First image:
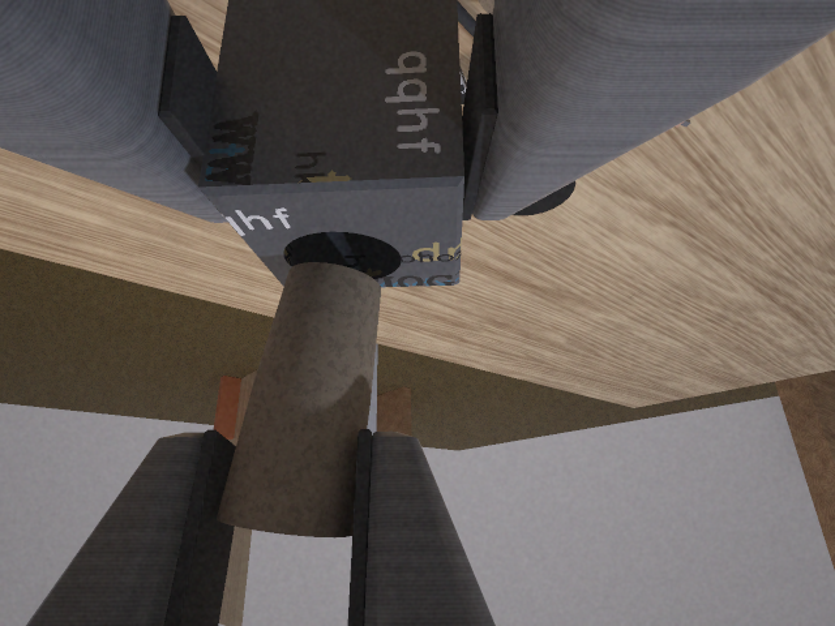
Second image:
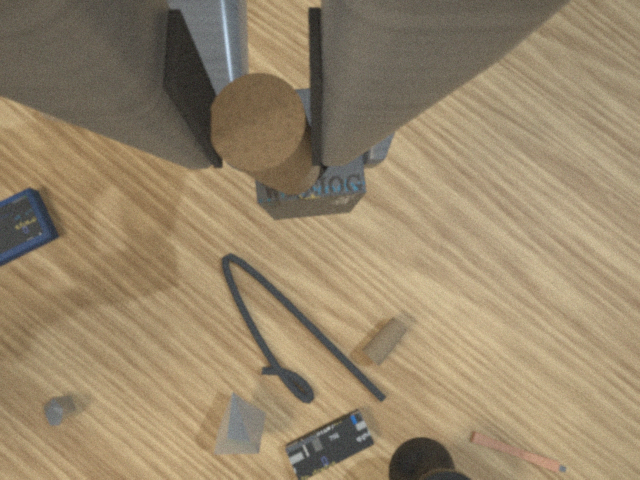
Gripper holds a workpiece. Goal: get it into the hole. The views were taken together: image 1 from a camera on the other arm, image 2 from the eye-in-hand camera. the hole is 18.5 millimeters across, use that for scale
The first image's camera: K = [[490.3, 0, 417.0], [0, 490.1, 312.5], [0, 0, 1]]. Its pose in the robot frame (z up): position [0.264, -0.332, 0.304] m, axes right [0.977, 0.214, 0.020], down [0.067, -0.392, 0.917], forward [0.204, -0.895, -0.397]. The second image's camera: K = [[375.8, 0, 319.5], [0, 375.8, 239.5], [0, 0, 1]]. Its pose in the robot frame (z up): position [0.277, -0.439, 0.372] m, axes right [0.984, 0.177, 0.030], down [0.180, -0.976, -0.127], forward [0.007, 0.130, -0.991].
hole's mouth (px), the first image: (343, 259)
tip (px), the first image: (335, 282)
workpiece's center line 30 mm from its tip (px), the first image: (297, 470)
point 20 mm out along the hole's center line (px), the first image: (337, 384)
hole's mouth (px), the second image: (299, 154)
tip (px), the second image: (293, 168)
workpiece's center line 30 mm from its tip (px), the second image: (266, 134)
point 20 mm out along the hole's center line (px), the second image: (296, 131)
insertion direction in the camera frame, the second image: [-0.02, 0.05, 1.00]
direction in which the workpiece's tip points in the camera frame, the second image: [0.12, 0.05, 0.99]
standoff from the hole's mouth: 2.1 mm
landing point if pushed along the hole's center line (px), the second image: (293, 169)
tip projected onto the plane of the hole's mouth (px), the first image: (336, 271)
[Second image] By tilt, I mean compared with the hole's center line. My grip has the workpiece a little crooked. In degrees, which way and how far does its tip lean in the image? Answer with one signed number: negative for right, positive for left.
-8°
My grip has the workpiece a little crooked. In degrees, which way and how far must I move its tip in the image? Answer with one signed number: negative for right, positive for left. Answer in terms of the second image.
8°
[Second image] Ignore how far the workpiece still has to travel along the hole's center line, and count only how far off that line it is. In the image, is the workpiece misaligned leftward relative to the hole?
Yes
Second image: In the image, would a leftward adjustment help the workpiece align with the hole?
No
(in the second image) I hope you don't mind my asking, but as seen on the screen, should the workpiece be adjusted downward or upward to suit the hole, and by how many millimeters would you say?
Upward, 4.6 mm
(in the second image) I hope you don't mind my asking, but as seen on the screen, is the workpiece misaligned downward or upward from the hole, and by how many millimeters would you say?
Downward, 4.6 mm
